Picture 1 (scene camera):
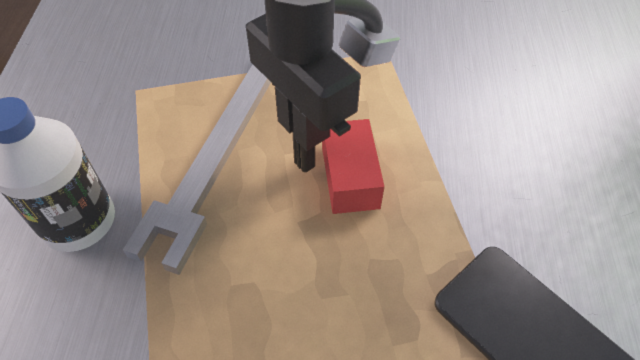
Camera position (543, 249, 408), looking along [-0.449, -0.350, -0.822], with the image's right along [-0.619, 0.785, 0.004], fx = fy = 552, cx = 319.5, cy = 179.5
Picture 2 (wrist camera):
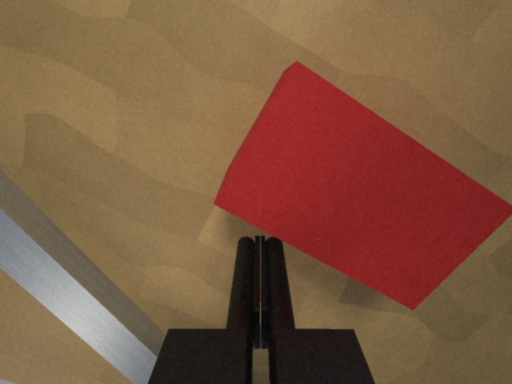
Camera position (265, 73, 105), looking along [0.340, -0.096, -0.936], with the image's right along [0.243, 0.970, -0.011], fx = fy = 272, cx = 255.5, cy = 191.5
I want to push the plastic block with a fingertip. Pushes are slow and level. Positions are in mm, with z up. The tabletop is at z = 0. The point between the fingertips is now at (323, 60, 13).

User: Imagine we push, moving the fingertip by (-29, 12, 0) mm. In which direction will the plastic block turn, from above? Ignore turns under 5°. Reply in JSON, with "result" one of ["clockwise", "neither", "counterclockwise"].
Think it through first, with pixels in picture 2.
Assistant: The push goes from (260, 250) to (274, 175).
In picture 2, it goes mostly up.
The center of mass is at (346, 185). Projected to the push's height, it's at (341, 181).
The push's line passes left of the center of mass.
Pushing up, left of the center of mass, turns it clockwise.
Answer: {"result": "clockwise"}

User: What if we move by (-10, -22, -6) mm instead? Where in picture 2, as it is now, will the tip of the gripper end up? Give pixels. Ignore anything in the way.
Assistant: (202, 232)
